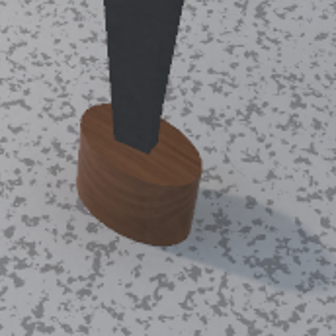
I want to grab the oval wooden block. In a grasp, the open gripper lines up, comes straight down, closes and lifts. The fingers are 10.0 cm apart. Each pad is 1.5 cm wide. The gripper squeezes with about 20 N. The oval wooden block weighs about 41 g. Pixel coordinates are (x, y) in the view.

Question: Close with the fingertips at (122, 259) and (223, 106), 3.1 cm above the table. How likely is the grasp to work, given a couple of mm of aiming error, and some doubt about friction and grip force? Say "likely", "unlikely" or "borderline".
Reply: likely
